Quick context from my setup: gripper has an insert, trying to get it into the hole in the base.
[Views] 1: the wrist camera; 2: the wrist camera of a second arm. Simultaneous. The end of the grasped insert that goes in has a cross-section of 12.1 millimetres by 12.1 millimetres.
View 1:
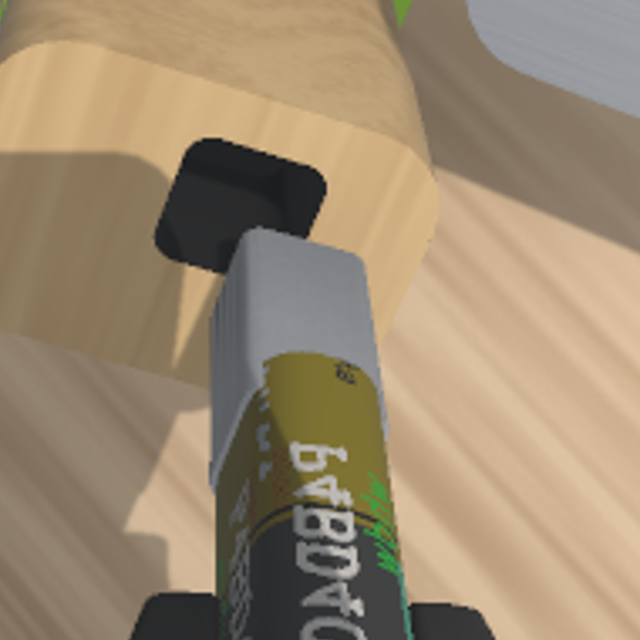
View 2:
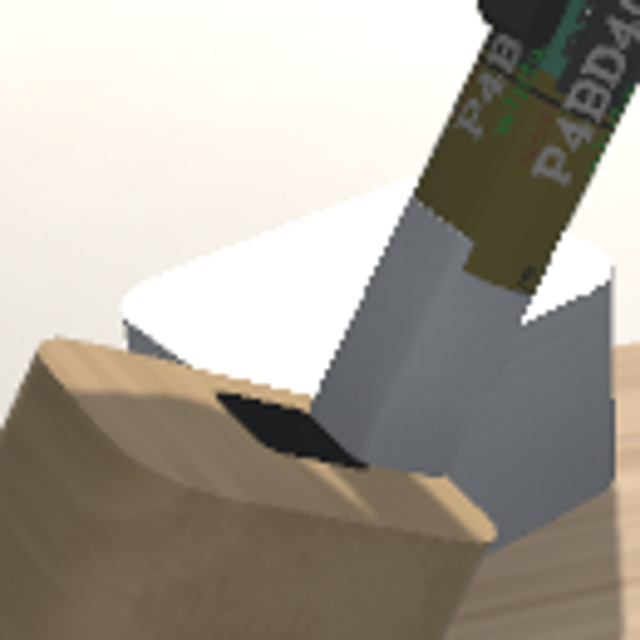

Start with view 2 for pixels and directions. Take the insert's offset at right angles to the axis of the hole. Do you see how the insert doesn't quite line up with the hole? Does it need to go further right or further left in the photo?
It needs to go further left.
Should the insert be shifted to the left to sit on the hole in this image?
Yes
